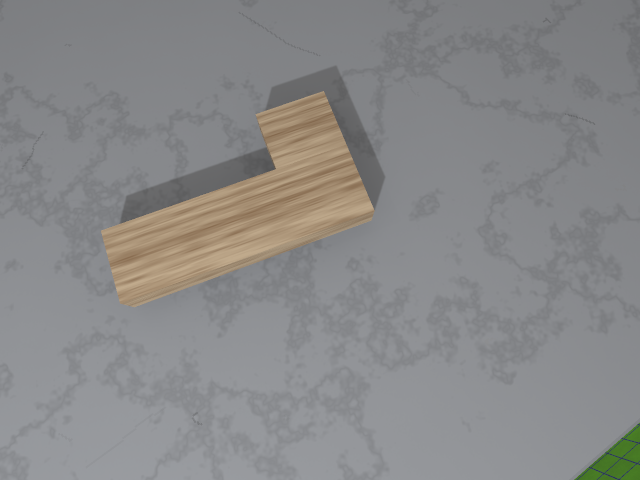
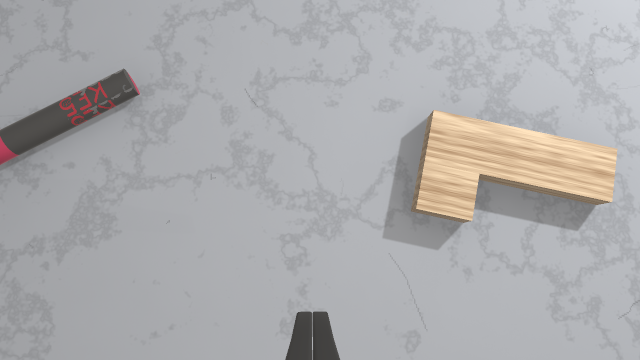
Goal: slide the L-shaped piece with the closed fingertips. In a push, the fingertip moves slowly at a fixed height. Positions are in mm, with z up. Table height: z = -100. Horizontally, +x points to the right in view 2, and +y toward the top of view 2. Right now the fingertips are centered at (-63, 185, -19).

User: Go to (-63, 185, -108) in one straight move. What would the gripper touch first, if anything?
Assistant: The table
